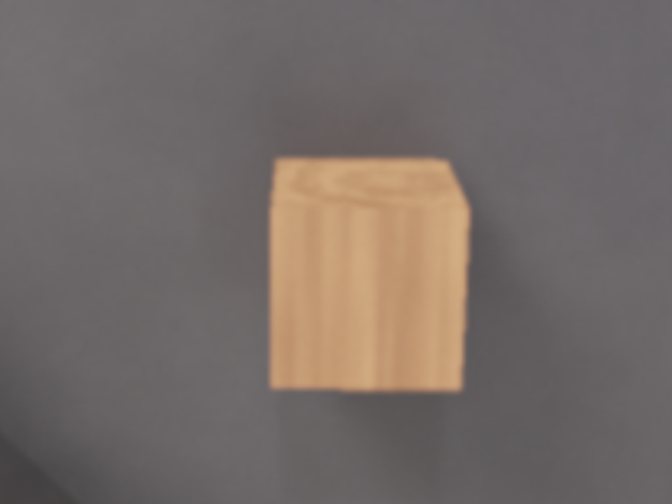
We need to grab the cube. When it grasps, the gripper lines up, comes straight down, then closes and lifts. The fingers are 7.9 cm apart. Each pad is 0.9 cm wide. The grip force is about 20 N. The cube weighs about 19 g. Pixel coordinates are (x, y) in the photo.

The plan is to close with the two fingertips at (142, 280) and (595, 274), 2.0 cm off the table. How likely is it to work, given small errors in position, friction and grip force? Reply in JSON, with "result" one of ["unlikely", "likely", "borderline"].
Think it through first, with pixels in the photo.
Way in: clear.
The fingers overlap it by 1.2 cm from their tips.
Width at the pads: 3.1 cm
Once gripped, the pads press on it head-on.
Weight: about 19 g
Center of mass: (363, 268), 0.0 cm horizontally from the middle of where it's gripped
The pads can hold that.
Answer: {"result": "likely"}
